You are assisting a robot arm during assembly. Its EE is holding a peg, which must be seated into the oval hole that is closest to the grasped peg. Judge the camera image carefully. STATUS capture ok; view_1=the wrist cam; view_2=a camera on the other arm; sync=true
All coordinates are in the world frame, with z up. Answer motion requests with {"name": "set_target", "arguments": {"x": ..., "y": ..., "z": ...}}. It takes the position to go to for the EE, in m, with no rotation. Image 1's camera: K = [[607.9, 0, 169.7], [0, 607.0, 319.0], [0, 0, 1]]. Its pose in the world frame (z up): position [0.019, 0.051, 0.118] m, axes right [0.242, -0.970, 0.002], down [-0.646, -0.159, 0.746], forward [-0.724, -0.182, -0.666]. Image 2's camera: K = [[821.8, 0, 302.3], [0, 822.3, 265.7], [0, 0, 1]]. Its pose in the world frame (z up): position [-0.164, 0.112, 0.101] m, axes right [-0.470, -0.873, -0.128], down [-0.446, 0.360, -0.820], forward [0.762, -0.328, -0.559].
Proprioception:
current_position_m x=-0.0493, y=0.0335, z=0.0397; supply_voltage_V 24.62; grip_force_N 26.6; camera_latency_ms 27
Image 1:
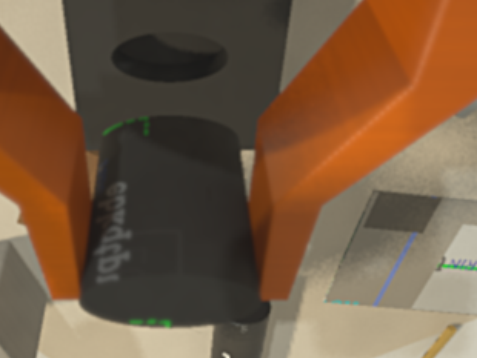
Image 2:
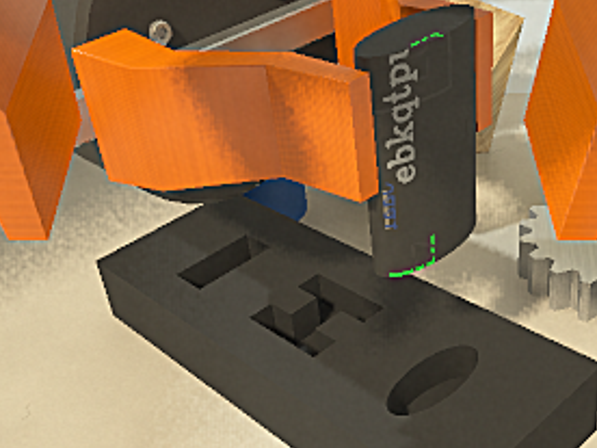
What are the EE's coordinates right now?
x=-0.0493, y=0.0335, z=0.0397
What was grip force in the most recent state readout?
26.6 N
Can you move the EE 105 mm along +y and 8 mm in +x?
{"name": "set_target", "arguments": {"x": -0.0413, "y": 0.1385, "z": 0.0397}}
